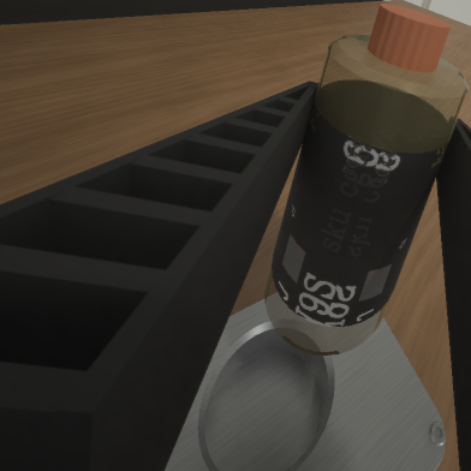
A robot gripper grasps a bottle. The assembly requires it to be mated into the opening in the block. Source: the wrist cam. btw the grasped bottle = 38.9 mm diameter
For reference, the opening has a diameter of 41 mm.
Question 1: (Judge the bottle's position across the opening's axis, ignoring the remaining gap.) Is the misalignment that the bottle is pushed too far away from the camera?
Yes
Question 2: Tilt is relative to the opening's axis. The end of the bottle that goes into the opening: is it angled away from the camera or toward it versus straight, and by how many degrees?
Toward the camera, 3.8°
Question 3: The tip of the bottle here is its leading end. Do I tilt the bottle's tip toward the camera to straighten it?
No.
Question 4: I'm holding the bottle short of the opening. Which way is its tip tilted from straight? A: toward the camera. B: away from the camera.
A
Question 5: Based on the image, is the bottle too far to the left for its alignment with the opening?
No
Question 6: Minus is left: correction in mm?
-8.4 mm
